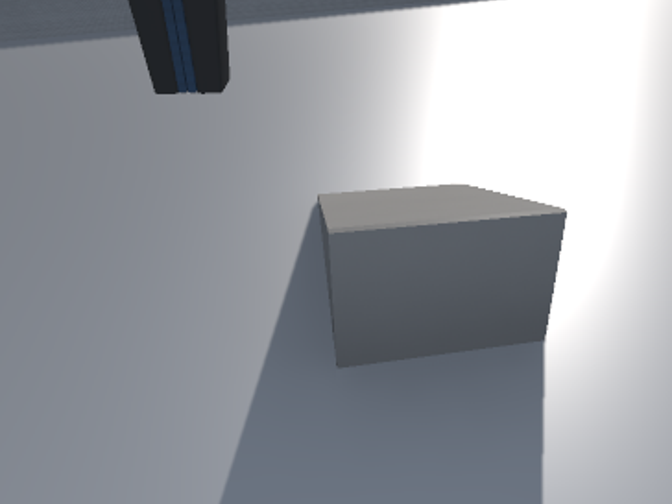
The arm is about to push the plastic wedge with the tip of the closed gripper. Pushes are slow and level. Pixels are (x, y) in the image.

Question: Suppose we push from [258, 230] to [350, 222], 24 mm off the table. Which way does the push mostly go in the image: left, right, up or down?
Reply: right

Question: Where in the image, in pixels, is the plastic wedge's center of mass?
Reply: [422, 245]

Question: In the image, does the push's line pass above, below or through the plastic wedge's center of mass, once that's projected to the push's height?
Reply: Through it

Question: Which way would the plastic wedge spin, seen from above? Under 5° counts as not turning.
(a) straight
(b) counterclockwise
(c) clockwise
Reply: a
